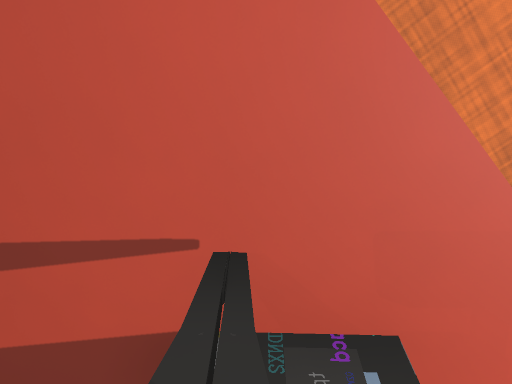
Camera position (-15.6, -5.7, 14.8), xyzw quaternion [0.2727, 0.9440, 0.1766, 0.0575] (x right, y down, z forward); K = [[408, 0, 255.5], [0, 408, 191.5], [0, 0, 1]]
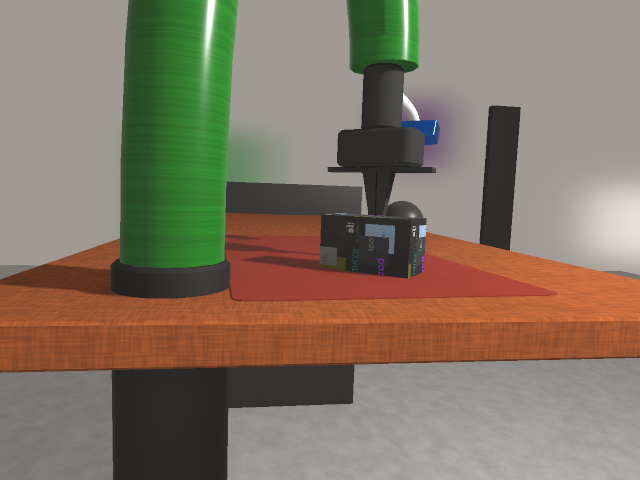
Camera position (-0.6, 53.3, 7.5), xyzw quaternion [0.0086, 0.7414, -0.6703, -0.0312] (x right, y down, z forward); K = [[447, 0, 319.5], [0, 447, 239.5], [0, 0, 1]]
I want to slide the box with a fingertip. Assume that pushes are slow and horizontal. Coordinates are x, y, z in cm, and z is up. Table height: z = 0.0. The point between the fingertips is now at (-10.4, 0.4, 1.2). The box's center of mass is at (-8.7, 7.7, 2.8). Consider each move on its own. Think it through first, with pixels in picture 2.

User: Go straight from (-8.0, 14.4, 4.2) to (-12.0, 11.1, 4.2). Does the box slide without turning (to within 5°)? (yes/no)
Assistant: Center of mass: (372, 243)
Path: (378, 235) to (412, 233)
Looking along the push, its line passes 4.7 cm right of the center of mass.
Pushing on the right turns it counterclockwise.
Answer: no

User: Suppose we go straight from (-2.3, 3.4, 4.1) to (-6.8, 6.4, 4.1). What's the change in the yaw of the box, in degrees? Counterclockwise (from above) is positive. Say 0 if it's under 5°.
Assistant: Center of mass: (372, 243)
Path: (309, 225) to (352, 228)
The line of the push goes through the center of mass.
That leaves almost no lever to turn it.
Answer: 0

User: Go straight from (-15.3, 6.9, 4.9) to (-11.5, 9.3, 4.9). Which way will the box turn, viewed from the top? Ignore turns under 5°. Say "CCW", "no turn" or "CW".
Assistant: Center of mass: (372, 243)
Path: (434, 223) to (404, 224)
Looking along the push, its line passes 2.8 cm left of the center of mass.
Pushing on the left turns it clockwise.
Answer: CW
